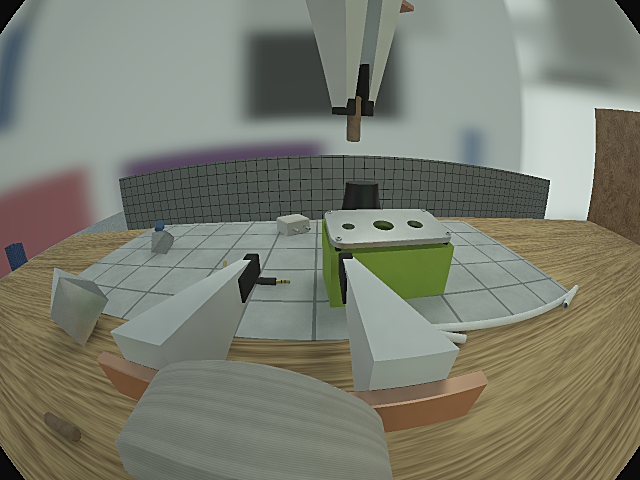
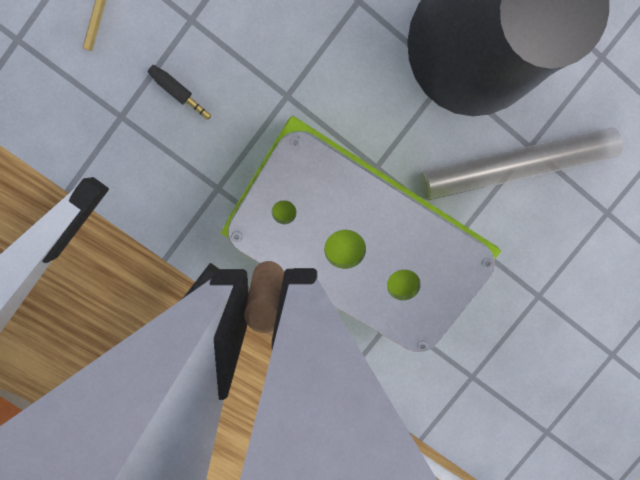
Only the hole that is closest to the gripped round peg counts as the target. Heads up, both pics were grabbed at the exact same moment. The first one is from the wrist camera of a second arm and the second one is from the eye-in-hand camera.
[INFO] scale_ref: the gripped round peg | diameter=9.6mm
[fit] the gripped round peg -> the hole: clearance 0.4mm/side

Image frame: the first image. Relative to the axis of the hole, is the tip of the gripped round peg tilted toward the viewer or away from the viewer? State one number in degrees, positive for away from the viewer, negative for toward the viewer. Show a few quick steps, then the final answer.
If it were straight, the gripped round peg would be seen about 83° from end-on
It's seen about 88° from end-on
Its tail end leans 88 - 83 = 5° away from the viewer, so its tip points toward the viewer
Answer: -5
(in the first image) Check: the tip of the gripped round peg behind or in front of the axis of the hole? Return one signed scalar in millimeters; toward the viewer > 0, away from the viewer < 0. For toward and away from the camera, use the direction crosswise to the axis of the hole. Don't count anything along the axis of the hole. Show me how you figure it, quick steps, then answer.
The first image: tip at (353, 141), hole at (348, 226)
The second image: tip at (268, 274), hole at (284, 212)
Let g be the gap along the axis, d the offset away from the first image's camera, and s the offset to the right in the first image
s ≈ 0.0 mm
In the first image it looks 60.0 mm out along the axis: 0.89 g + 0.46 d = 60.0
In the second image it looks 19.5 mm out along the axis: 0.29 g - 0.81 d + 0.51 s = 19.5
Solving: g = 67.4 mm, d = 0.1 mm
Answer: -0.1
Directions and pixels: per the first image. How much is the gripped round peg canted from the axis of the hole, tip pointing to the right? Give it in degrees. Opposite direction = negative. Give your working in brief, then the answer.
Tip at (353, 141)
10 mm back along its center line: (353, 127)
If it were straight, that would be at (353, 127)
The difference has a component of 0.2 px to the left
At about 1.44 px/mm, that's 0.2 / 1.44 = 0.1 mm
Its tail end leans asin(0.1 / 10) = 1° that way, so its tip points to the right
Answer: 1
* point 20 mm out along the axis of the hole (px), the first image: (349, 203)
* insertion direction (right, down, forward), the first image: [-0.01, 0.86, 0.52]
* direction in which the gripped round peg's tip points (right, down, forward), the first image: [-0.01, 0.90, 0.44]
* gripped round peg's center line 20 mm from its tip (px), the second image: (265, 298)
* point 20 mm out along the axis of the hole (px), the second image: (280, 227)
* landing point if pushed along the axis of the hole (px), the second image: (284, 212)
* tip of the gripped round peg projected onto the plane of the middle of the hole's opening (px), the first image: (348, 226)
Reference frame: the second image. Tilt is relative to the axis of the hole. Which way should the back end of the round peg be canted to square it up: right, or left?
It should be canted left.
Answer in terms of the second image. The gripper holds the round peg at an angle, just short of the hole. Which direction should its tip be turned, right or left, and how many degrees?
Right, 2 degrees
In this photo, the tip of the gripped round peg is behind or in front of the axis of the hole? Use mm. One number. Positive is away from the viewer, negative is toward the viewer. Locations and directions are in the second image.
0.0
